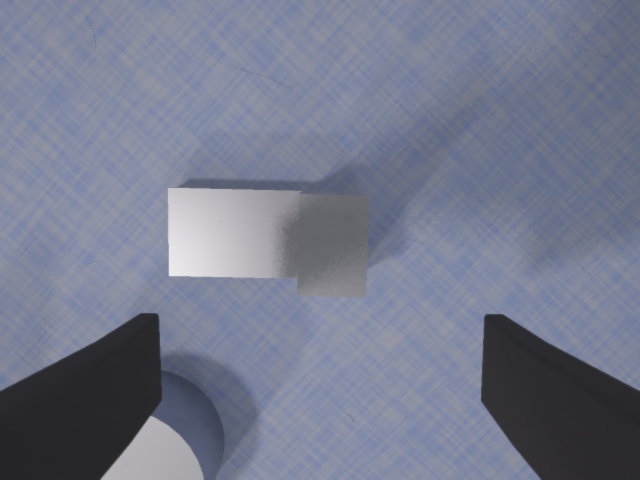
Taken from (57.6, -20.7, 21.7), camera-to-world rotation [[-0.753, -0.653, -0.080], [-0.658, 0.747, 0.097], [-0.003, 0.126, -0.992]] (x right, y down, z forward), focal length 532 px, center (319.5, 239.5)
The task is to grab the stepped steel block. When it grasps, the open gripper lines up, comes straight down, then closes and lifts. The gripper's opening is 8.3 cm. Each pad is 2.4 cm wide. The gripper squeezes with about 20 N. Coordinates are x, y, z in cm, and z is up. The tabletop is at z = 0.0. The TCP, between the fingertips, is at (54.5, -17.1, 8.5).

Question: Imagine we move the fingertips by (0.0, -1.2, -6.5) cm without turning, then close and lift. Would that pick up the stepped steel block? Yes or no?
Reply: Yes

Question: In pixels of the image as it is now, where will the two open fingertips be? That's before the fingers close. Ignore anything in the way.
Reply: (232, 275) and (452, 276)

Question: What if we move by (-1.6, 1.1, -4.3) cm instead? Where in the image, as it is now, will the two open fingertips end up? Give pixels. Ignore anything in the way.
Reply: (214, 368) and (456, 369)

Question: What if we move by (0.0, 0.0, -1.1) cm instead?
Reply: (172, 344) and (470, 345)

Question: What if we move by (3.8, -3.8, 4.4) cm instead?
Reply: (43, 135) and (553, 136)

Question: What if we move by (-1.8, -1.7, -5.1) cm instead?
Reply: (274, 305) and (509, 306)

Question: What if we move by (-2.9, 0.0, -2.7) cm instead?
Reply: (259, 387) and (524, 388)

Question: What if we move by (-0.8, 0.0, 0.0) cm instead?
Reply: (183, 376) and (504, 377)

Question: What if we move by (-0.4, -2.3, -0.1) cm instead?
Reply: (229, 302) and (553, 303)
